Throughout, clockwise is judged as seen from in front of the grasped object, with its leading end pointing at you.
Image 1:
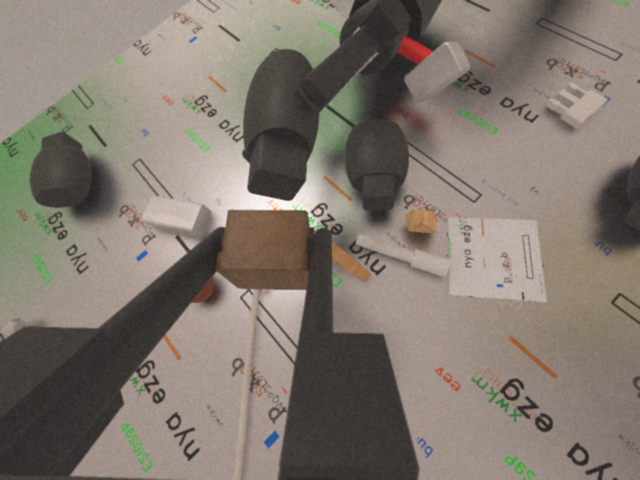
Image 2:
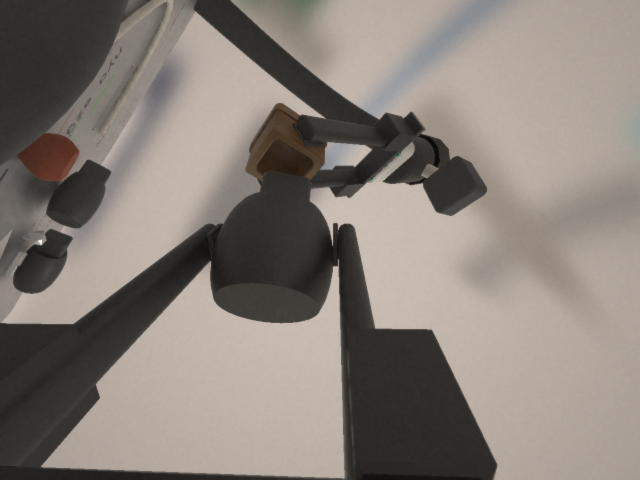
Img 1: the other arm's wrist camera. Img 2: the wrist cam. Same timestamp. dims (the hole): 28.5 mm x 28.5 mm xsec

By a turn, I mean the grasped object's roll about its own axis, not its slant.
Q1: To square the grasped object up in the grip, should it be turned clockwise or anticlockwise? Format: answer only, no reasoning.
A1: Clockwise
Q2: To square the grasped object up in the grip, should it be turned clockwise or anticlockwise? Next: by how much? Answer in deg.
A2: Clockwise, 14.3°
